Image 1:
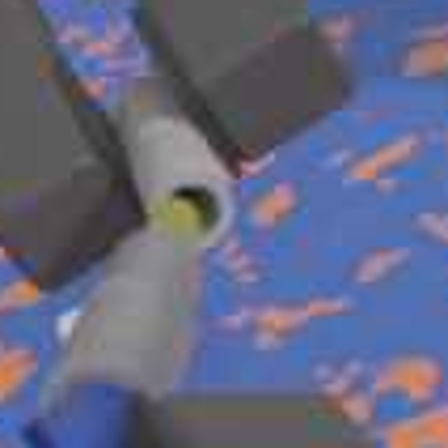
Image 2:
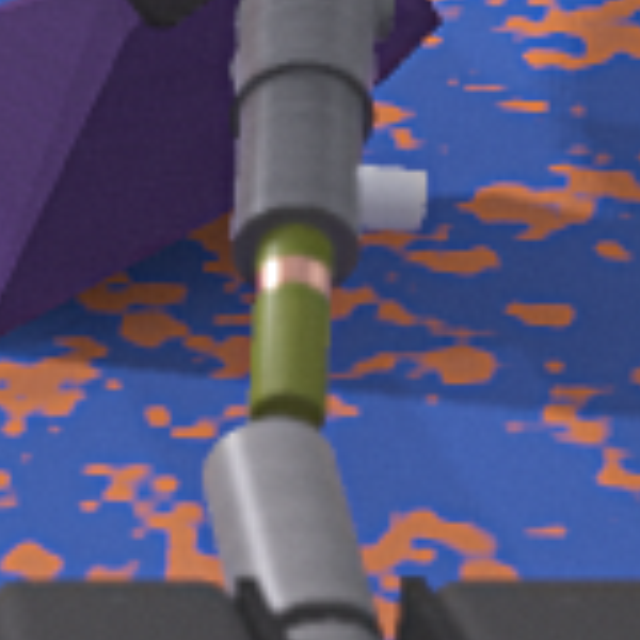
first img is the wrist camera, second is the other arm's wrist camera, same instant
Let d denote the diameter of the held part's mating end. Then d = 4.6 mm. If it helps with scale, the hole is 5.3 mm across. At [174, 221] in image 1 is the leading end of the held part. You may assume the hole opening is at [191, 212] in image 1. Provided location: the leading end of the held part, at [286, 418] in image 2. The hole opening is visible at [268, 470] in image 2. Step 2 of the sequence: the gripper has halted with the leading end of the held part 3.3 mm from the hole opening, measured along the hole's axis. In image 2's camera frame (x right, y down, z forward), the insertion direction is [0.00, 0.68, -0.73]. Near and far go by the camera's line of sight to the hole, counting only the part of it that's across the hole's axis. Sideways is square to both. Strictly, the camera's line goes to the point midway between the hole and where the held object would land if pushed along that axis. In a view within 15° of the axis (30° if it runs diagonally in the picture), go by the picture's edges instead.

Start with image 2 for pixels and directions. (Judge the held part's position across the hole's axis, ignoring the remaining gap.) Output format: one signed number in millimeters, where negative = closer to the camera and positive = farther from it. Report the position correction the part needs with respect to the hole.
1
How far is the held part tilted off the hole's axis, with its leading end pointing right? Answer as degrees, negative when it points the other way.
-12
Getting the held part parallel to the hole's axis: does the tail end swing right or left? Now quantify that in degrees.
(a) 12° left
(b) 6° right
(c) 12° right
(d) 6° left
a
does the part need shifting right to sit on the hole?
no
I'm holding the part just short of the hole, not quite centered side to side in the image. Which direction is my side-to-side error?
Rightward.
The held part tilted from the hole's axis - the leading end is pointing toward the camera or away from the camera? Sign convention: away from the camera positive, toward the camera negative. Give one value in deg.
4
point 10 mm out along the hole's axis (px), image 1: [205, 247]
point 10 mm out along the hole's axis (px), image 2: [242, 366]
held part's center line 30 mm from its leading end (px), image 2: [302, 93]
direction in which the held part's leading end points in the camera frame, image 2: [-0.18, 0.76, -0.62]
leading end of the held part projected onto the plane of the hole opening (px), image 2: [296, 453]
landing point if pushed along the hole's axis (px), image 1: [170, 210]
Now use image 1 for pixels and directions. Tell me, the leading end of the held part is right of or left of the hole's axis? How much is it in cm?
left, 0.2 cm
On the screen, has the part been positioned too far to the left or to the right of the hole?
It has been positioned too far to the left.
